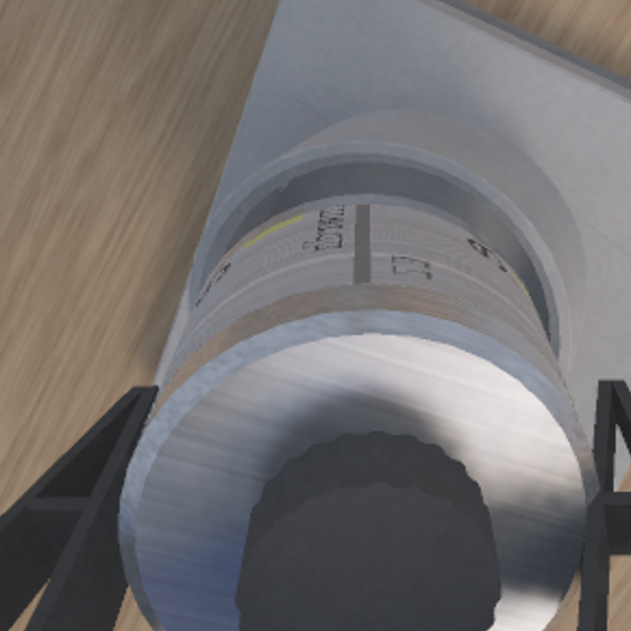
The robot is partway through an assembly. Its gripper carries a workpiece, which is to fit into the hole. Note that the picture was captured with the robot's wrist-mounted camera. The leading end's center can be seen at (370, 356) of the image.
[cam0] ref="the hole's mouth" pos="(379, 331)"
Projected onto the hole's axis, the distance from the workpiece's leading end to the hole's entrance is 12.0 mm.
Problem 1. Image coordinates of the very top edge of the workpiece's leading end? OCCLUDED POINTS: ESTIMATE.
(355, 204)
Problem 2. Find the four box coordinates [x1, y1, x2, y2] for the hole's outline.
[211, 165, 548, 481]
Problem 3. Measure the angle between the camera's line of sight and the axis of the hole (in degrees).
26.3 deg
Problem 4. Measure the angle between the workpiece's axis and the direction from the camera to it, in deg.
21.9 deg
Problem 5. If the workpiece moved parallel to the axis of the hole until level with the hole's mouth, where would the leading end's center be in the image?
(390, 328)
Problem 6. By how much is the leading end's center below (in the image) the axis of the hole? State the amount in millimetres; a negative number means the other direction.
-0.5
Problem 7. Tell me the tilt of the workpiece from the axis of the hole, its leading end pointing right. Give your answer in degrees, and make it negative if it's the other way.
-15.6
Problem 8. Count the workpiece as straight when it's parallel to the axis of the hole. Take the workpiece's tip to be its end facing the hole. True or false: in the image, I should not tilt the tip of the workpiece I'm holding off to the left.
True
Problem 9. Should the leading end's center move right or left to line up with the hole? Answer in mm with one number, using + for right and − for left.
-1.8
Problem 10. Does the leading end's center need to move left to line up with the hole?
Yes
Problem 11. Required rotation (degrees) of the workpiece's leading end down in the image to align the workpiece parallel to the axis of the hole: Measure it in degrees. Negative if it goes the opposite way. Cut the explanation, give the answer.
0.2
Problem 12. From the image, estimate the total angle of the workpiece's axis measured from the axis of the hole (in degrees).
15.6 deg
